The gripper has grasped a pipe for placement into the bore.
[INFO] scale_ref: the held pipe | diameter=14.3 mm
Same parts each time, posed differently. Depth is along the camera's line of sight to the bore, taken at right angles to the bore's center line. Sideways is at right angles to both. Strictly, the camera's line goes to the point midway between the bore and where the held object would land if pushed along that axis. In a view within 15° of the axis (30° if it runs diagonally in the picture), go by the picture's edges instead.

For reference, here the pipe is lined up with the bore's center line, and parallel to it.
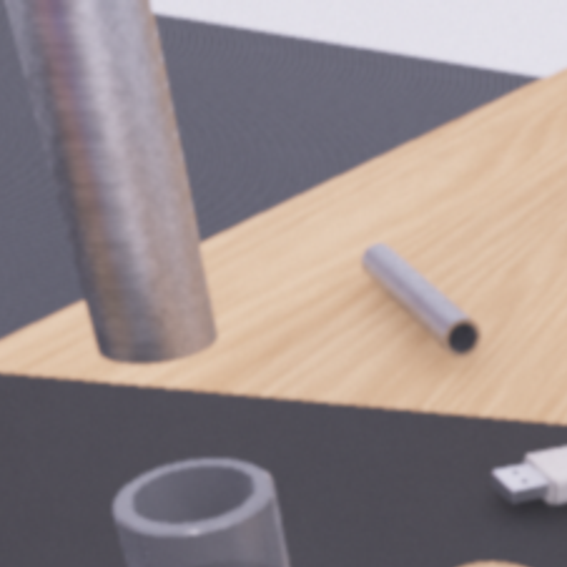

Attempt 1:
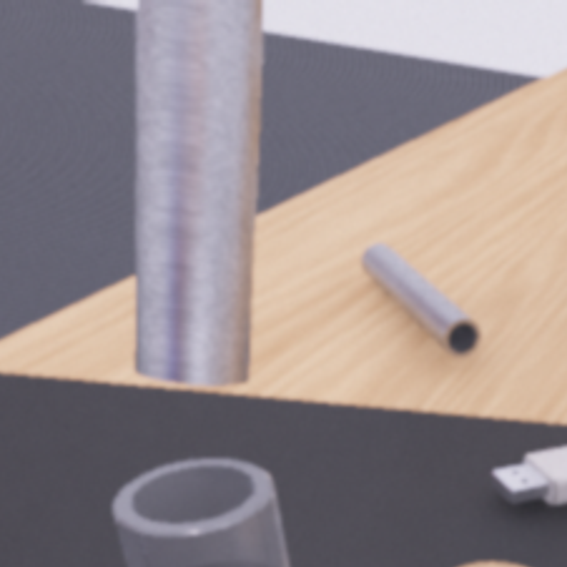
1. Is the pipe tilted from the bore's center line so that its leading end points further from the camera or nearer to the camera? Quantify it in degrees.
11.8° nearer
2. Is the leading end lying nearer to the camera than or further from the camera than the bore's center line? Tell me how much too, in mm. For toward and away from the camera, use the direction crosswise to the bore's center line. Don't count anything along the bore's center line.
5.6 mm further
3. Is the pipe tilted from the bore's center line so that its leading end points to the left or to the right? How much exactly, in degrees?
13.1° left
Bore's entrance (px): (193, 493)

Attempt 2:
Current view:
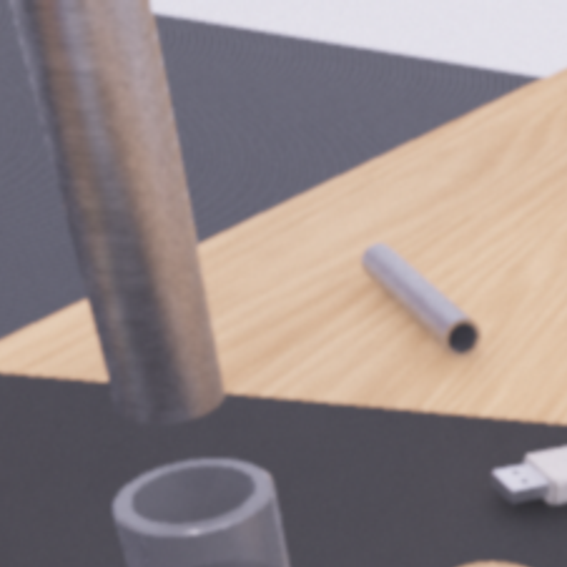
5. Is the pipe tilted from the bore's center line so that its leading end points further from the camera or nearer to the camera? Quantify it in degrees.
5.7° further
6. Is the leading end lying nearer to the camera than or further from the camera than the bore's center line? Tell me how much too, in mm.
9.3 mm further
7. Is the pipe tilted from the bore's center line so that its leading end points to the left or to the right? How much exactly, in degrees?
0.4° left
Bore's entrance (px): (193, 493)

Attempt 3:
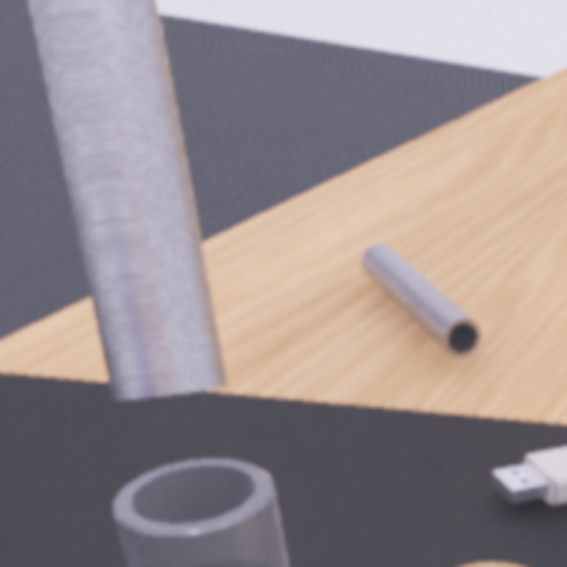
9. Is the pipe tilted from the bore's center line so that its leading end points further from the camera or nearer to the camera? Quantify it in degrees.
21.3° nearer
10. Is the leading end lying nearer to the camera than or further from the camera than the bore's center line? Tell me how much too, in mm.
2.0 mm further
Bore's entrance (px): (193, 493)

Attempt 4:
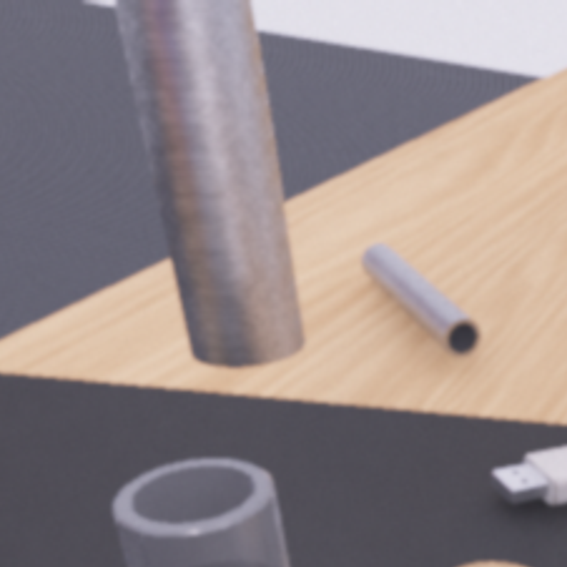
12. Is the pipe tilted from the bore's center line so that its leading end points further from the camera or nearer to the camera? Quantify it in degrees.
0.0°
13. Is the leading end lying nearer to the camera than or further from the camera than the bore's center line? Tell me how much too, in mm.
0.2 mm further
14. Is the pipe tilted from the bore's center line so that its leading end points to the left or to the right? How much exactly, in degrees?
0.0°
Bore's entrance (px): (193, 493)

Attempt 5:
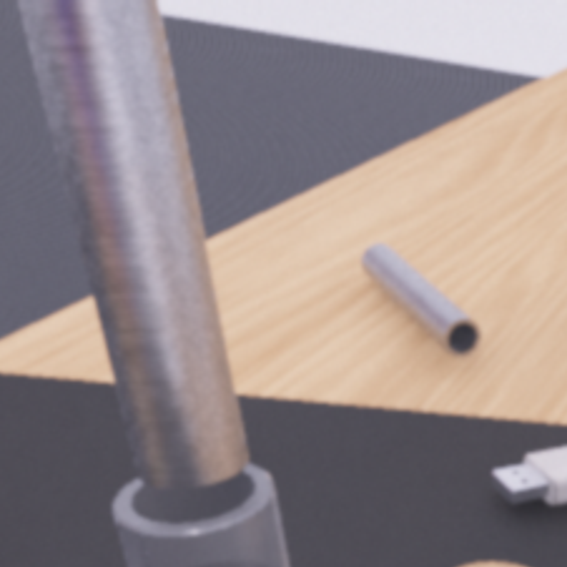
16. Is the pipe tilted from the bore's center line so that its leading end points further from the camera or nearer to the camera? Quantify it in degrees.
3.4° nearer
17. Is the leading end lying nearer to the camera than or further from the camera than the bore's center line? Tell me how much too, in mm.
1.6 mm further
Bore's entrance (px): (193, 493)

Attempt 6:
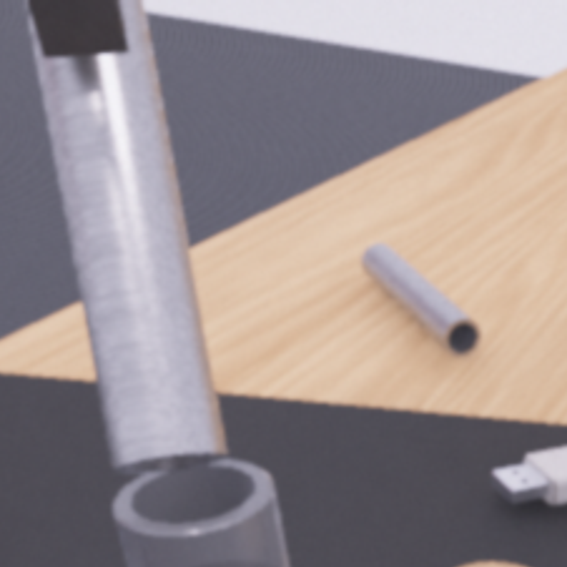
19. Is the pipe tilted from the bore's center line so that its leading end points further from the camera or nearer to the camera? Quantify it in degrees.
34.4° nearer
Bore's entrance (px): (193, 493)

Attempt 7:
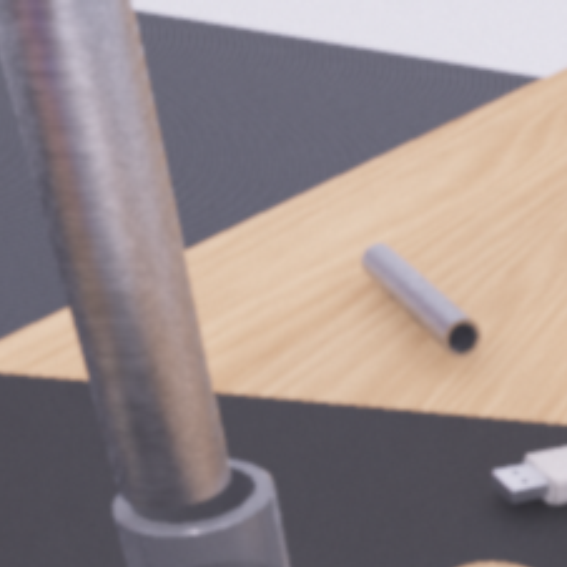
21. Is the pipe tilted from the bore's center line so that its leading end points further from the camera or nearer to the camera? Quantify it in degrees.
0.0°
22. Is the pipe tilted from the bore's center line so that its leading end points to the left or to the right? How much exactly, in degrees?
0.0°
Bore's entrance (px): (193, 493)
